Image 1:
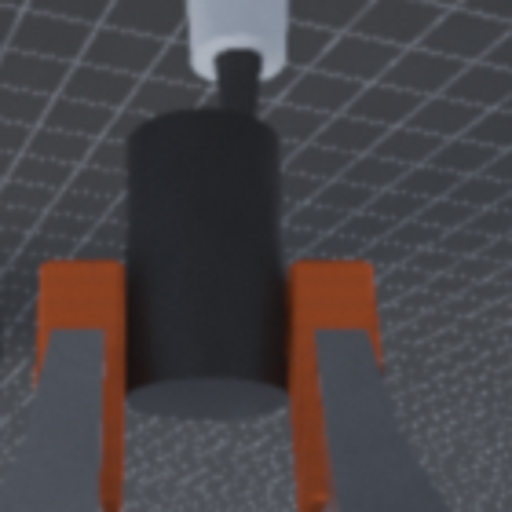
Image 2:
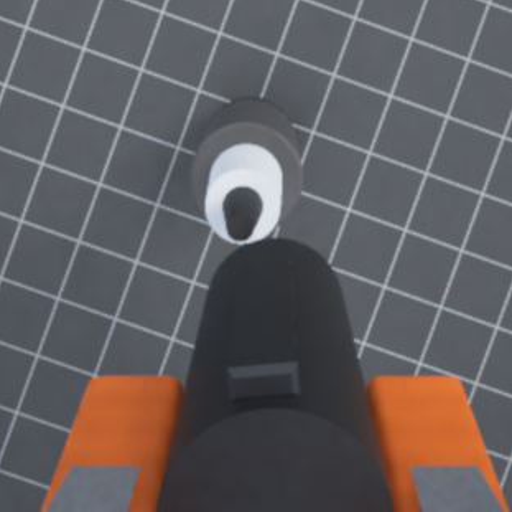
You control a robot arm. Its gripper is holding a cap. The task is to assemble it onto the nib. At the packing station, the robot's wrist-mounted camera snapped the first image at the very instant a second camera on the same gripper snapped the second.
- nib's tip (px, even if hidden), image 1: (239, 123)
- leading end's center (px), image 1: (202, 143)
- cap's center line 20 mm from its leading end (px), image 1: (205, 308)
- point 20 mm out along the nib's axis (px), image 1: (240, 276)
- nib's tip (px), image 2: (240, 228)
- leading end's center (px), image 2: (274, 305)
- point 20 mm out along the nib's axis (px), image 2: (230, 305)
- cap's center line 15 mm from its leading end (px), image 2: (274, 384)
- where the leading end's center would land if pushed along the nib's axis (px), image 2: (274, 280)
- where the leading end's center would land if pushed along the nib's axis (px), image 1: (202, 93)
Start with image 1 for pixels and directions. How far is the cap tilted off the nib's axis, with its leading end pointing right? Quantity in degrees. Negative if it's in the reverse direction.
-1
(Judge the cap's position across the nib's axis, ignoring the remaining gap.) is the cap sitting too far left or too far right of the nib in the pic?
too far left
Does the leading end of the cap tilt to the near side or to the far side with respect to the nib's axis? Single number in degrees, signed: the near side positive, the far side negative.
0
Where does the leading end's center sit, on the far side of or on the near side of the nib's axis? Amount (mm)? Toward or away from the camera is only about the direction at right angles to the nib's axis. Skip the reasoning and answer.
8 mm to the near side
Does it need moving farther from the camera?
Yes.
